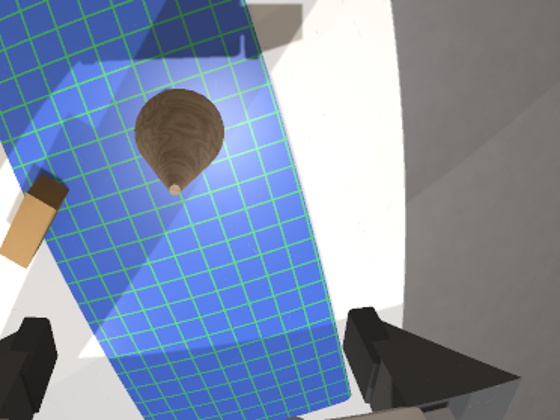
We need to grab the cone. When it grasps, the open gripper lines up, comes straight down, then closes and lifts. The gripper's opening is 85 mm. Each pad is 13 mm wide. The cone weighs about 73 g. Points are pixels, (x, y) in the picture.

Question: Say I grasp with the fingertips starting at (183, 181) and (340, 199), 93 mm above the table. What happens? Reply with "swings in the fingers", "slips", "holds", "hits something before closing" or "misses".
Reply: hits something before closing
